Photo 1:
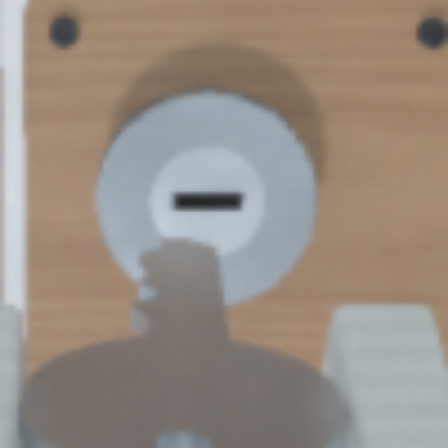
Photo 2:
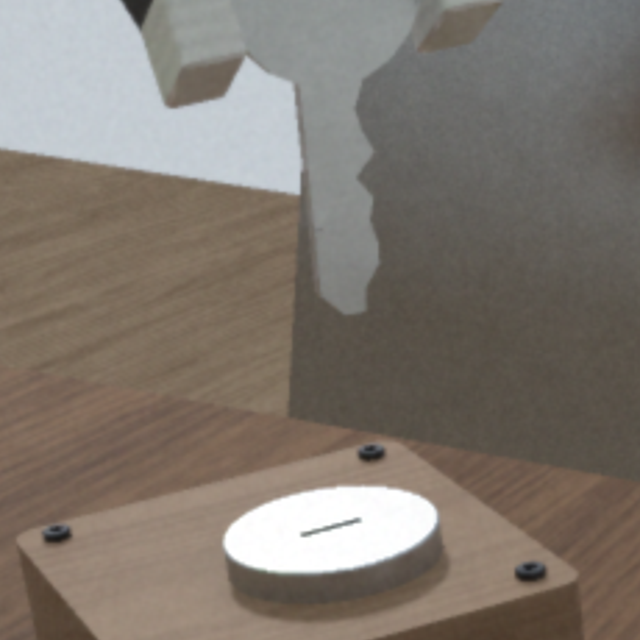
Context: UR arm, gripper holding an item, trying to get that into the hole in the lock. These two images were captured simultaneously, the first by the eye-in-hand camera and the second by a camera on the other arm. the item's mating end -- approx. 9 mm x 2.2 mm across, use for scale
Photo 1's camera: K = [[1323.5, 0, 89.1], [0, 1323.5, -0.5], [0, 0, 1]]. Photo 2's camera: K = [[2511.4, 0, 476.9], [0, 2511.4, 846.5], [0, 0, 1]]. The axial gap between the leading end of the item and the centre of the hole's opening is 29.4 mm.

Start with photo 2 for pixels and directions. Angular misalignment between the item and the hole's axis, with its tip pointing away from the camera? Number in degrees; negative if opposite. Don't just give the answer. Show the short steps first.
Tip at [353, 311]
30 mm back along its center line: [329, 71]
If it were straight, that would be at [321, 72]
The difference has a component of 0.8 px farther from the camera
At about 1.76 px/mm, that's 0.8 / 1.76 = 0.5 mm
Its rear end leans asin(0.5 / 30) = 1° that way, so its tip points closer to the camera
Answer: -1

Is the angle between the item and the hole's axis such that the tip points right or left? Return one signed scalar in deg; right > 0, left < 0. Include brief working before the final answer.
Tip at [353, 311]
30 mm back along its center line: [329, 71]
If it were straight, that would be at [321, 72]
The difference has a component of 8.6 px right
At about 8.19 px/mm, that's 8.6 / 8.19 = 1.1 mm
Its rear end leans asin(1.1 / 30) = 2° that way, so its tip points left
Answer: -2
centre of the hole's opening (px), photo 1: [207, 202]
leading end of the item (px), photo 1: [174, 247]
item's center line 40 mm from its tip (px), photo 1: [180, 411]
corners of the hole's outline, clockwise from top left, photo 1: [172, 193], [243, 193], [242, 211], [172, 210]
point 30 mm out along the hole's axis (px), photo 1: [228, 281]
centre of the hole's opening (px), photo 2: [330, 527]
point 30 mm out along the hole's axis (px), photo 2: [299, 310]
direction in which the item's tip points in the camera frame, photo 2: [0.07, 0.88, 0.47]
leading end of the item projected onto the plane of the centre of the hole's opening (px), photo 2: [381, 525]
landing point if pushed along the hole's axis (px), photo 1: [162, 175]
